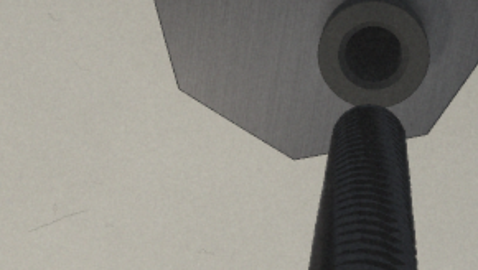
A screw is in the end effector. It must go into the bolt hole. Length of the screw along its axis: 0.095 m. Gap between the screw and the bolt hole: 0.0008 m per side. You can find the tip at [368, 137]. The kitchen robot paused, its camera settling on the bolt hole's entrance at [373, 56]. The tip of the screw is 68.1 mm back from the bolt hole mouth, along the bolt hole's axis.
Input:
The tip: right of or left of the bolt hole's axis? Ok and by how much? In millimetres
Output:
left, 0.6 mm
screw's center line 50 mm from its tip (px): [363, 258]
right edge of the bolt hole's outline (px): [402, 56]
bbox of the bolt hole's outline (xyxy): [344, 27, 402, 83]
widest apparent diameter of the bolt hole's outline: 58 px
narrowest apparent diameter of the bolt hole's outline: 56 px
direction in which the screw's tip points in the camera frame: [0.03, -0.26, 0.97]
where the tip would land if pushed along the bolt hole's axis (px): [371, 56]
